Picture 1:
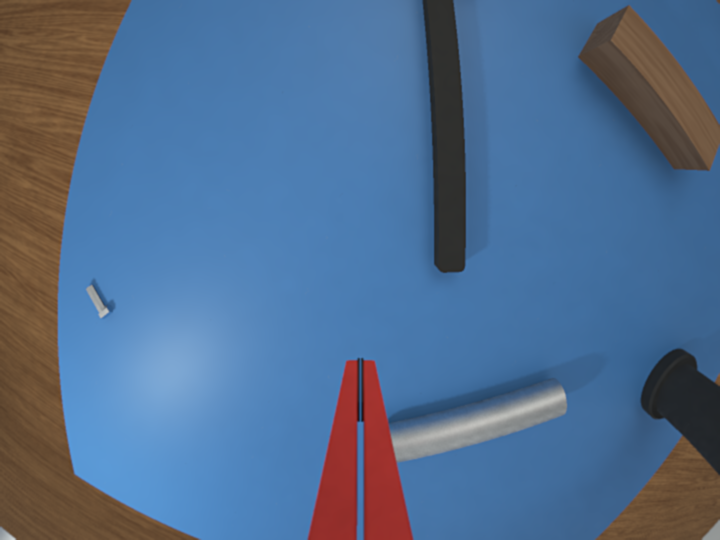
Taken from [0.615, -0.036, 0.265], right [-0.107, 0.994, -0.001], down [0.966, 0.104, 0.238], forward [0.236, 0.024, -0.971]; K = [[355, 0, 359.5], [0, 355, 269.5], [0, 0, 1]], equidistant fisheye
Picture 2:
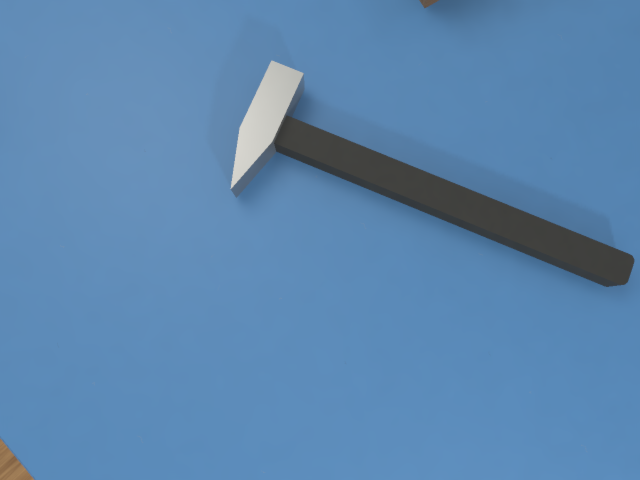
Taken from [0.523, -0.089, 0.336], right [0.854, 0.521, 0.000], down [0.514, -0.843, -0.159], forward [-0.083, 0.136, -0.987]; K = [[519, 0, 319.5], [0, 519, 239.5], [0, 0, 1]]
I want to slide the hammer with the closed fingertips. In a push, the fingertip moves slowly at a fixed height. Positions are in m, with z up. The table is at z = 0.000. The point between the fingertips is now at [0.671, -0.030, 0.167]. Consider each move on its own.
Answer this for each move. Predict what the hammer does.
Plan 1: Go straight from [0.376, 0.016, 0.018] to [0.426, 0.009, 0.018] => It slides along with almost no turn.
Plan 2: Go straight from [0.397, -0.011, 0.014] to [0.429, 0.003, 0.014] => It slides along with almost no turn.
